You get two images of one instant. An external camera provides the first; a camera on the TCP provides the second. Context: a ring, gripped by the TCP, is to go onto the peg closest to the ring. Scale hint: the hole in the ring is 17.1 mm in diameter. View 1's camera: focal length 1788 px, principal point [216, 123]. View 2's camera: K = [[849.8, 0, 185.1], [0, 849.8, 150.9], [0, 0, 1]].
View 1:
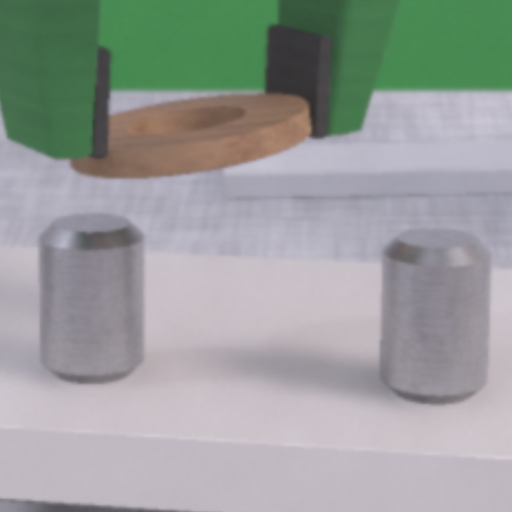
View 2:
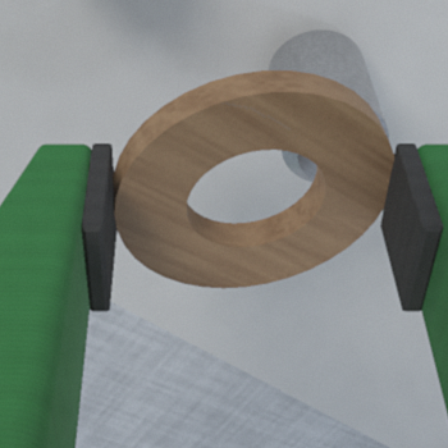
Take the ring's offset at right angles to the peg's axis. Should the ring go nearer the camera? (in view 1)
Yes

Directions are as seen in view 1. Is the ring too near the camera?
No

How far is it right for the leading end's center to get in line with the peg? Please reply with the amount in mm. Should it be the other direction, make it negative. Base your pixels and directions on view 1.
-14.0

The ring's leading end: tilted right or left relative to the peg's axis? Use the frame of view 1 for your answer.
right

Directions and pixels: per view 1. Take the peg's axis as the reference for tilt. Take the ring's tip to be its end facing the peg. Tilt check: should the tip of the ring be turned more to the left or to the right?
left
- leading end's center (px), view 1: [190, 148]
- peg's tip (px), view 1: [91, 222]
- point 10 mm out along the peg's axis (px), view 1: [90, 152]
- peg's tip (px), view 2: [337, 153]
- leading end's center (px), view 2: [249, 177]
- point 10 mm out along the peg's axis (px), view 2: [350, 203]
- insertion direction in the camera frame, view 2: [-0.03, -0.64, 0.77]
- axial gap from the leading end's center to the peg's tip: 10.2 mm
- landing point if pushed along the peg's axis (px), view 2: [242, 126]
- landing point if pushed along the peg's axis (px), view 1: [190, 218]

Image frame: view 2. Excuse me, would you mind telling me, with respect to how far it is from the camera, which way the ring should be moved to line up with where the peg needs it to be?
Farther from the camera

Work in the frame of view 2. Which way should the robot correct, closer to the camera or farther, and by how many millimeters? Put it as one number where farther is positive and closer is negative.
+8.0 mm
